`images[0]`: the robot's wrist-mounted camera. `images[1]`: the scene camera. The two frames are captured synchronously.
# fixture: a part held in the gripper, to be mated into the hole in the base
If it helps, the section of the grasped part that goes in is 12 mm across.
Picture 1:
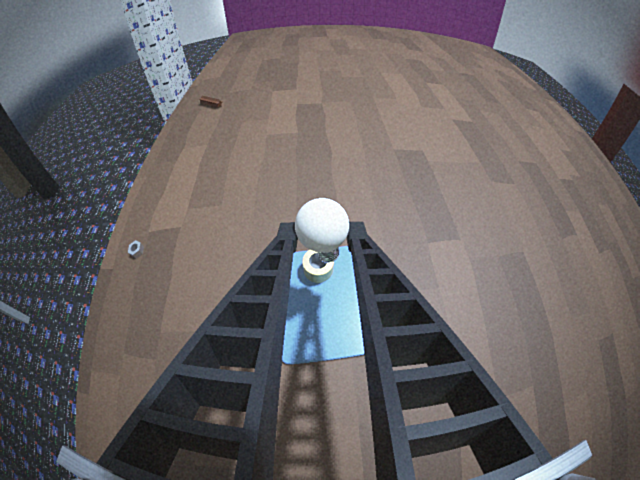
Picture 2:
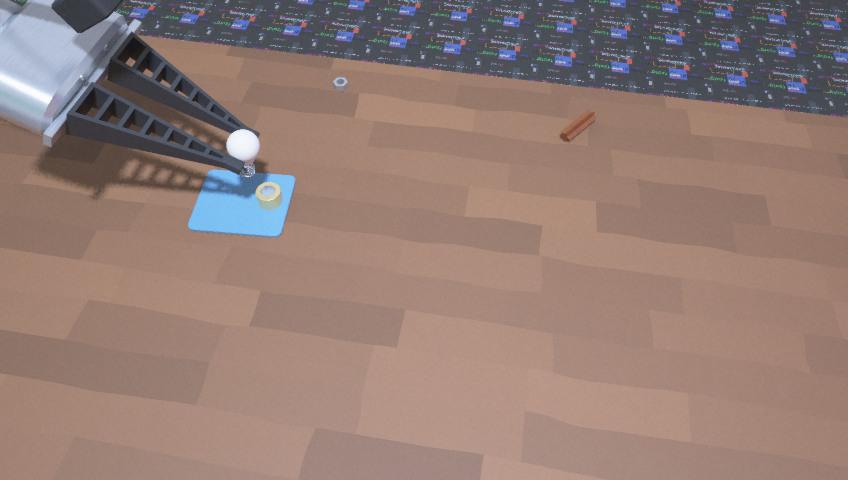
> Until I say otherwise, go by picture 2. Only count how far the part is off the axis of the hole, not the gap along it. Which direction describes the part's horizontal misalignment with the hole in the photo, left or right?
Left
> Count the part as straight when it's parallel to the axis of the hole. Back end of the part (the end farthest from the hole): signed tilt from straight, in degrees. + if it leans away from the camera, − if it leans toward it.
7°
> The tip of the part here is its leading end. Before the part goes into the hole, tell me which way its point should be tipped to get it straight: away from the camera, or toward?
Away
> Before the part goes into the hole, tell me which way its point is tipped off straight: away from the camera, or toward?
Toward
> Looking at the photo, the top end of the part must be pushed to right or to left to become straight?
left
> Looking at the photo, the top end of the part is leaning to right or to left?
right
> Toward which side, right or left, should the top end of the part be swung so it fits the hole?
left
